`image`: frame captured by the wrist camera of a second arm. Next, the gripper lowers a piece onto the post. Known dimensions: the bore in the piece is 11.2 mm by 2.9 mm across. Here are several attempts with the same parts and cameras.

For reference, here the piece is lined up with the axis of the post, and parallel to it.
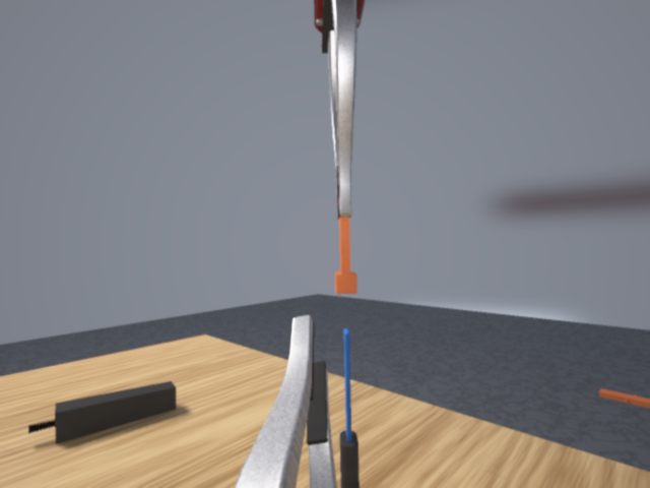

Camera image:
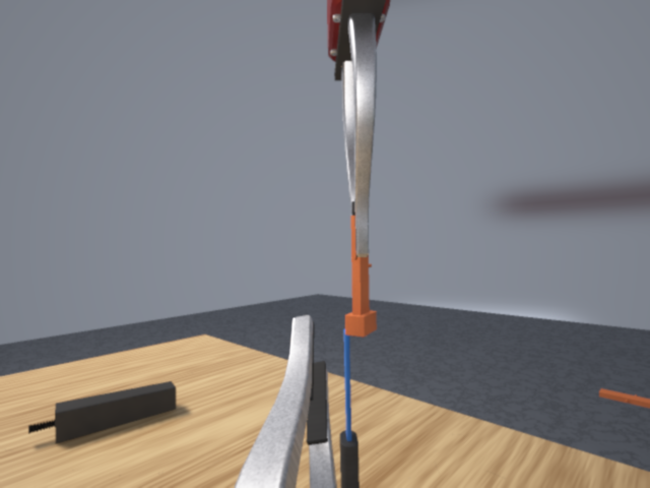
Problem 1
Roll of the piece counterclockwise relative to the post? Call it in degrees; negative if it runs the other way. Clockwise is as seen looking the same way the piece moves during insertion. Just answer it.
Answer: -30

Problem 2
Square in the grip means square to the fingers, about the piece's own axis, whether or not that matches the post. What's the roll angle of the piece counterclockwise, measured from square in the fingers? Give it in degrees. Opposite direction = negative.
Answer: -30

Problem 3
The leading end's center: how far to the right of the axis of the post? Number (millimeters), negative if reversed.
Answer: 8.5

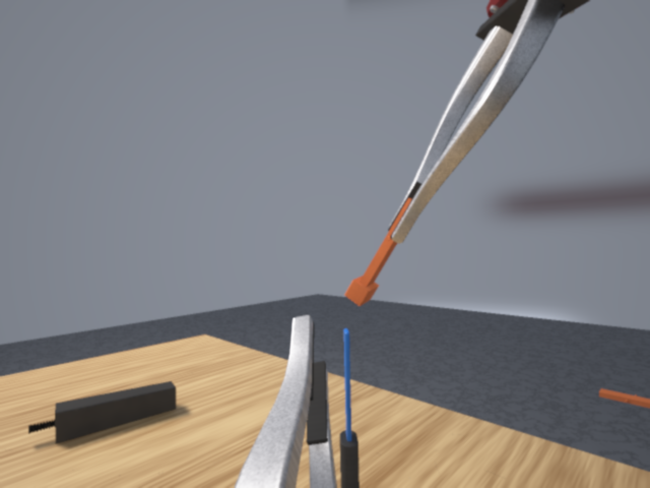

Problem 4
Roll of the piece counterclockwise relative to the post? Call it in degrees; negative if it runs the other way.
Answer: -26

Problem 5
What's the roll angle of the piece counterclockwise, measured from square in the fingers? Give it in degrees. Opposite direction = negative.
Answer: -24

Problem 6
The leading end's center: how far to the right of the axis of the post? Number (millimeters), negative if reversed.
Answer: 7.0

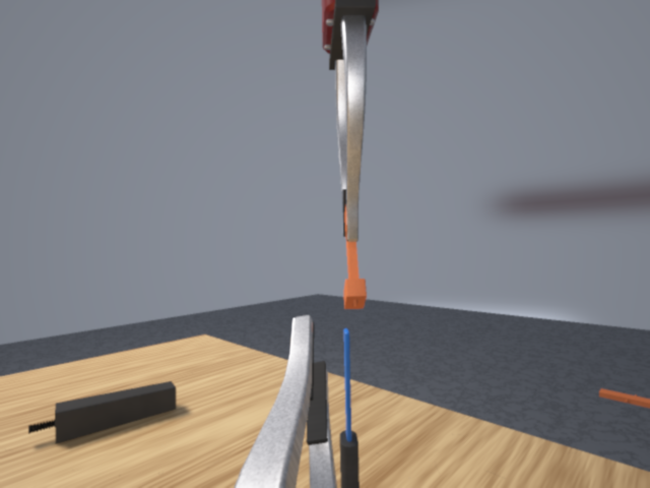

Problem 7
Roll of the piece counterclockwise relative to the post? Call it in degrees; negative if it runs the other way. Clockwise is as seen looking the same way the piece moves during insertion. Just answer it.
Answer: 0

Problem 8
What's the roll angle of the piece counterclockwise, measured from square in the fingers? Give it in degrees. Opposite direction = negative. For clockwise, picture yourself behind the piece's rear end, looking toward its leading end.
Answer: 0

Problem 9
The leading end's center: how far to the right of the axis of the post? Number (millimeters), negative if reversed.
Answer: 5.4
